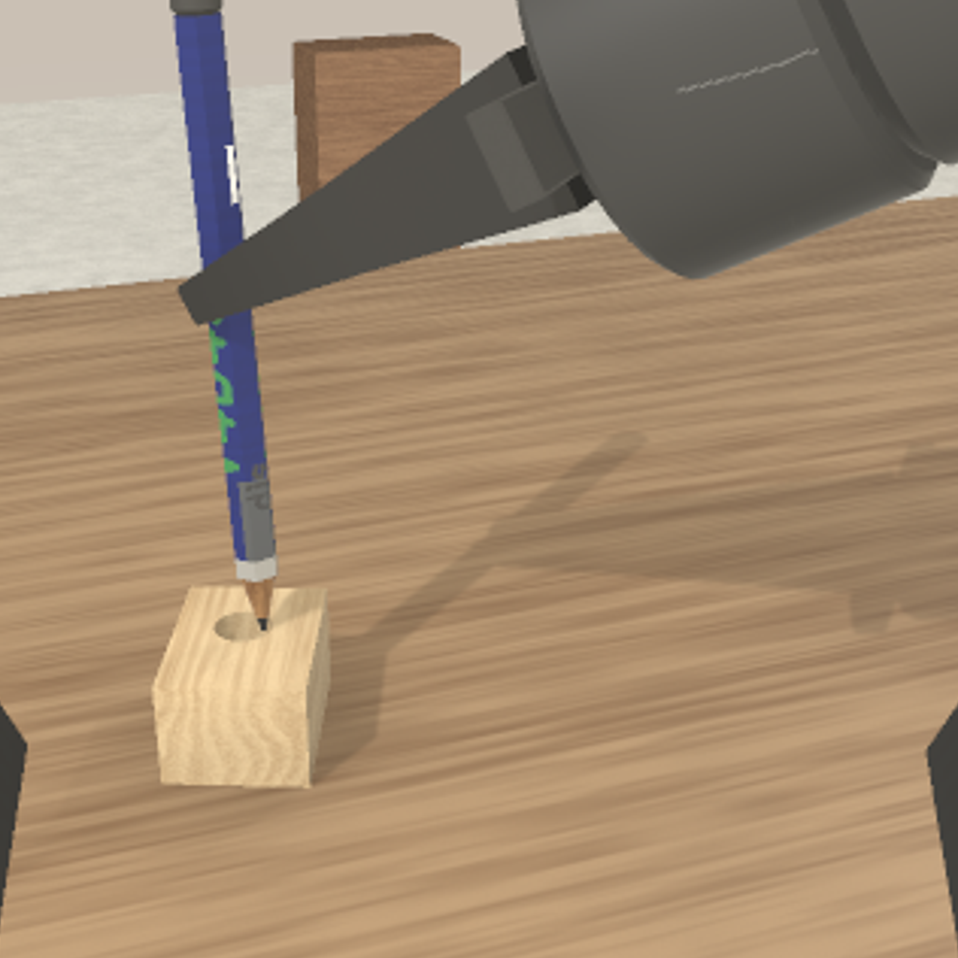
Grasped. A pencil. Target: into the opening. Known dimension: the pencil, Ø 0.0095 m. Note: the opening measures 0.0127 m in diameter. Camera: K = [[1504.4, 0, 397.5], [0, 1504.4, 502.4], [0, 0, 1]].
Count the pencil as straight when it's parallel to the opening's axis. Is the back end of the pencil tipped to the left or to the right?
left
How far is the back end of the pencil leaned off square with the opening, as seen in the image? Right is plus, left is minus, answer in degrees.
-2°
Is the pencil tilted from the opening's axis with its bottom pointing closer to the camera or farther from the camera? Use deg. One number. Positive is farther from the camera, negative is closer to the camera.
-1
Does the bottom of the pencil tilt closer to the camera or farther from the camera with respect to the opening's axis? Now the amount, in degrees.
closer, 1°
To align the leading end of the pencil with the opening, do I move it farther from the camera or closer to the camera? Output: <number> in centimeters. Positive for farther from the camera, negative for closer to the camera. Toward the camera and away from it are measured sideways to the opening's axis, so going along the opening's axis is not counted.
0.26
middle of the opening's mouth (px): (243, 626)
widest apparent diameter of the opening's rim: 59 px
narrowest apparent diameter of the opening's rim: 29 px
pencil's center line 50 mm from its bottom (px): (240, 411)
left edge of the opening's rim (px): (214, 628)
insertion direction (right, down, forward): [0.01, 0.90, 0.43]
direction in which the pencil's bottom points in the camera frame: [0.06, 0.91, 0.41]
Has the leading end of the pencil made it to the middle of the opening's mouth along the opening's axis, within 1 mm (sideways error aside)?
yes
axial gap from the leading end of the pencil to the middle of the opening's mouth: 0.02 cm
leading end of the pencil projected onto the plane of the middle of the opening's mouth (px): (263, 630)
